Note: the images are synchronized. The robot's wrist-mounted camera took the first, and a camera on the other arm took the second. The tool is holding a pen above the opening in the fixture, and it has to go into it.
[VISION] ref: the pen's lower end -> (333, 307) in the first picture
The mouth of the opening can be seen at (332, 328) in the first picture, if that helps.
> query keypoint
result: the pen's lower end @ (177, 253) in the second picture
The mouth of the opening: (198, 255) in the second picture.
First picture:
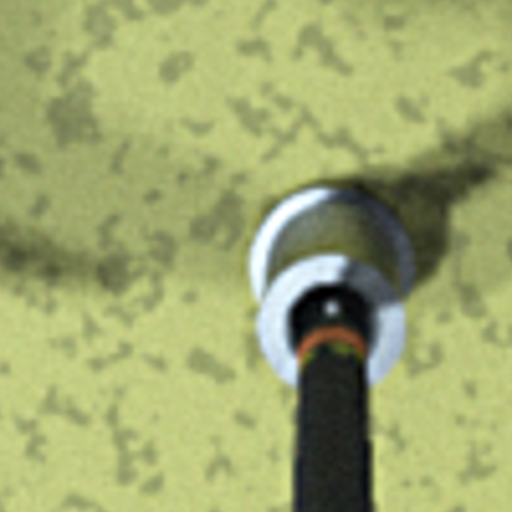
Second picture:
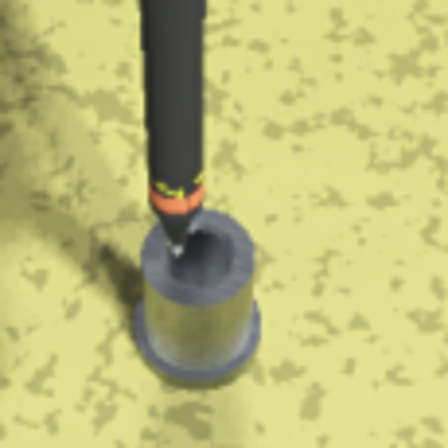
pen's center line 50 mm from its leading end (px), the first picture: (333, 456)
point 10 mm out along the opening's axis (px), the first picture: (332, 354)
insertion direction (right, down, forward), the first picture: [-0.01, -0.53, 0.85]
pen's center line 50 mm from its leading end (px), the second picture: (173, 79)
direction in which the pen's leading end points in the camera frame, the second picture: [0.00, 0.55, 0.83]
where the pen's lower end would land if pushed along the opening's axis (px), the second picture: (177, 259)
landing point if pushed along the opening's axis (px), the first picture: (333, 301)
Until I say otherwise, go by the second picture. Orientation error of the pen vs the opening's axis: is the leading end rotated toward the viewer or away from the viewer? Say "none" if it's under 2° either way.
none
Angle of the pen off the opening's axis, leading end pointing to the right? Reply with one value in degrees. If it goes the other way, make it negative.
0
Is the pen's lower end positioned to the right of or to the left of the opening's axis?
left
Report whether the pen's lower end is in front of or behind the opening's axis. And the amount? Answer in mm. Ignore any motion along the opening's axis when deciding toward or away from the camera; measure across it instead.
in front, 0.8 mm
